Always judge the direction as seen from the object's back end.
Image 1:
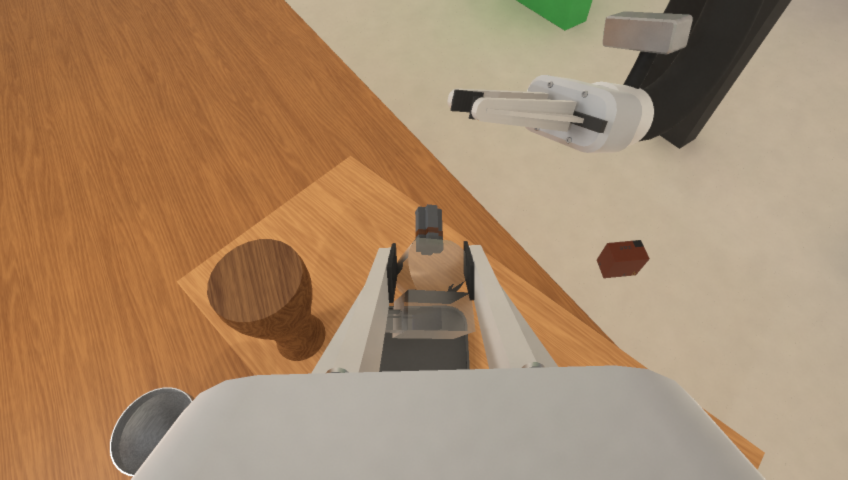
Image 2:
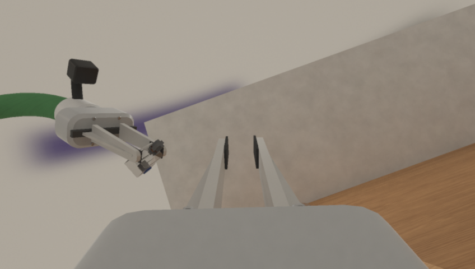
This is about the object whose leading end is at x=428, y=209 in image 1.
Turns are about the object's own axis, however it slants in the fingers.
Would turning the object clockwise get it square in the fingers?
no
